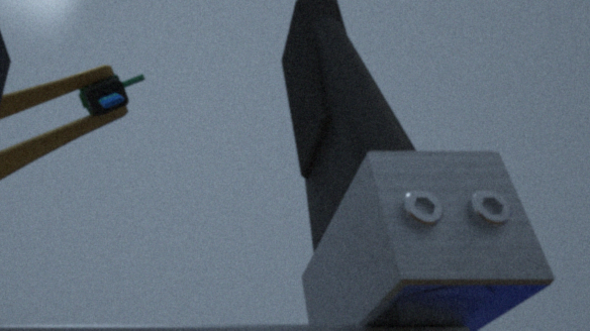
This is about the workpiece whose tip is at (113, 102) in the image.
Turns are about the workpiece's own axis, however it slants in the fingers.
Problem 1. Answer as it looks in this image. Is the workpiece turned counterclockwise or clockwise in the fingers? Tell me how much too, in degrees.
0°
